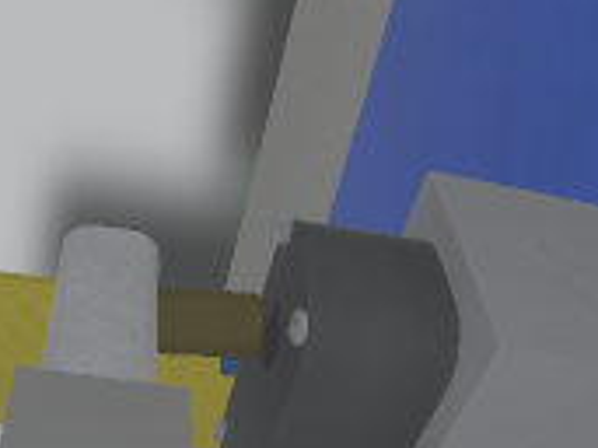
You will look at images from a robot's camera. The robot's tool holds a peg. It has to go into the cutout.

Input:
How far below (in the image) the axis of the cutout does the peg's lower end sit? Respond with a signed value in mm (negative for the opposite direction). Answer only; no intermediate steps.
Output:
-1.7

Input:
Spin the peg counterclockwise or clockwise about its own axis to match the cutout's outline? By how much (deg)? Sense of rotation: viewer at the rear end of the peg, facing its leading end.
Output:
7° clockwise

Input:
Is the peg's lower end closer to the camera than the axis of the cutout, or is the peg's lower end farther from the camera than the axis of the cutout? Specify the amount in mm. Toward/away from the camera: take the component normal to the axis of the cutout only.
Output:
Can't tell exactly from this view: somewhere between 5.0 mm closer and 9.0 mm farther. A closer look or another angle would help.

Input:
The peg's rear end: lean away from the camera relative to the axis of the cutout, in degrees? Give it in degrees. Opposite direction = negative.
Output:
-3

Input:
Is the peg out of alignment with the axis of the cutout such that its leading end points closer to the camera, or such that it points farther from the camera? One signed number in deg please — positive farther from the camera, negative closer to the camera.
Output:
+3
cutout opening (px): (270, 335)
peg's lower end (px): (255, 325)
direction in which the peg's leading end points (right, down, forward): [0.99, 0.06, 0.16]
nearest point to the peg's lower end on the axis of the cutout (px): (255, 334)
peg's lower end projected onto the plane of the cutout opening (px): (269, 327)
